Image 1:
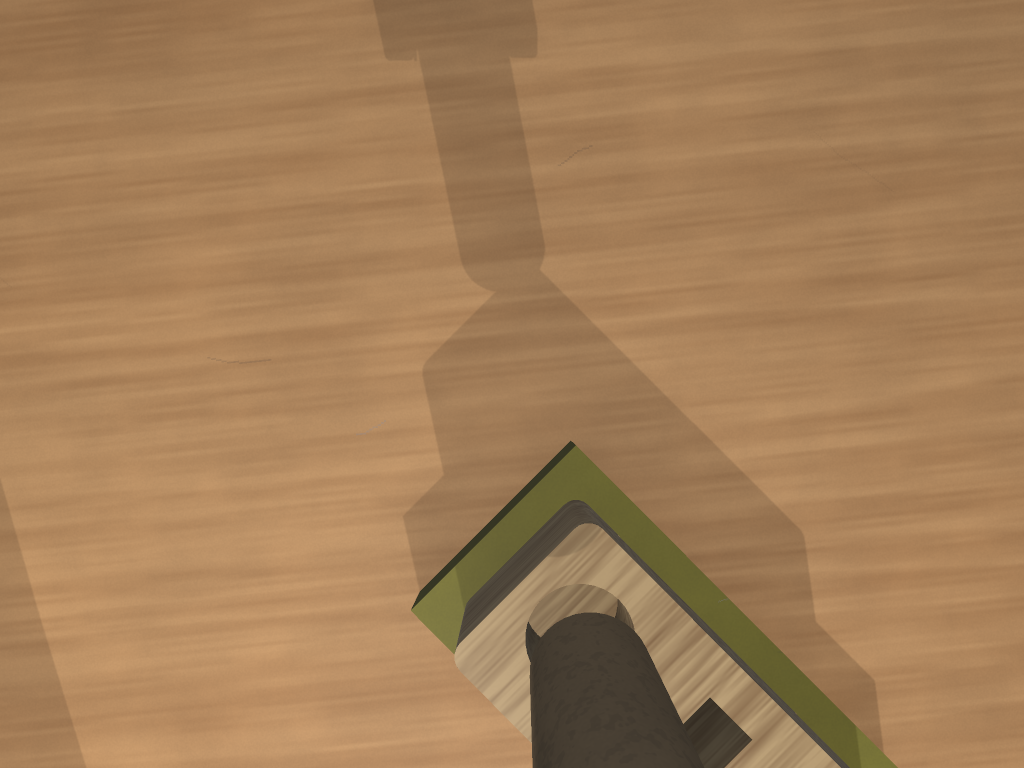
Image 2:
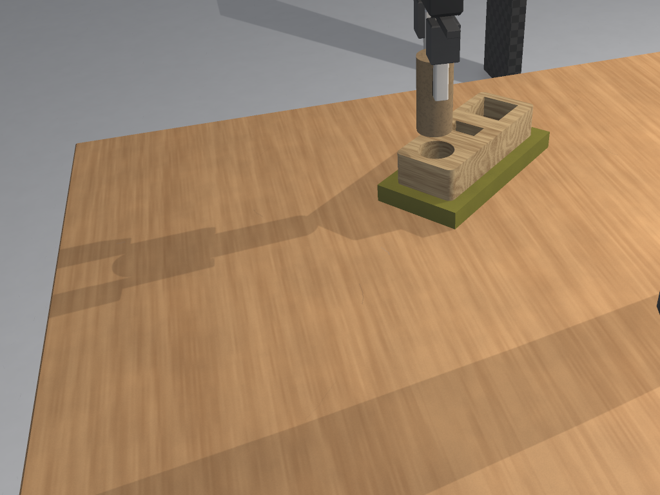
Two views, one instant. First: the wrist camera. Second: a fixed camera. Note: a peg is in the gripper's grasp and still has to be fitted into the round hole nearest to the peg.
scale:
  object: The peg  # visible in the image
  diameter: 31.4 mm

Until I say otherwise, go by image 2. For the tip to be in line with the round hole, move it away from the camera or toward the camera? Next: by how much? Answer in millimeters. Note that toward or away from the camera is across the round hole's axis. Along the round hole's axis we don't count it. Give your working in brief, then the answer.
Image 2: tip at (434, 128), round hole at (436, 149)
Image 1: tip at (590, 673), round hole at (580, 639)
Let g be the gap along the axis, d the offset away from image 2's camera, and s the offset to the right in image 2
s ≈ -1.6 mm
In image 2 it looks 18.3 mm out along the axis: 0.87 g + 0.49 d = 18.3
In image 1 it looks 0.4 mm across the axis (right is positive): 0.9 d - 0.44 s = 0.4
Solving: g = 21.2 mm, d = -0.3 mm
Answer: 0.3 mm away
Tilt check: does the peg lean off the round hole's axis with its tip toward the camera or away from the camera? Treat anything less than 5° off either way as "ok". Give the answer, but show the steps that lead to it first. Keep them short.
If it were straight, the peg would be seen about 62° from end-on
It's seen about 62° from end-on
Its rear end leans 62 - 62 = 0°
Answer: ok
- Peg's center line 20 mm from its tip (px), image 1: (603, 725)
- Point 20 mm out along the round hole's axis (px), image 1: (590, 677)
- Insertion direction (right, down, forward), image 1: [0.01, 0.01, 1.00]
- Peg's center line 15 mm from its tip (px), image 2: (434, 113)
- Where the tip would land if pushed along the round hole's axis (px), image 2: (434, 149)
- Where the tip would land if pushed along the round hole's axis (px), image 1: (580, 633)
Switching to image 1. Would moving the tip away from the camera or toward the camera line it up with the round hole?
Away
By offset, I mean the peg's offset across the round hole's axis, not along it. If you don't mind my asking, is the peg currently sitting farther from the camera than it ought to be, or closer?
closer
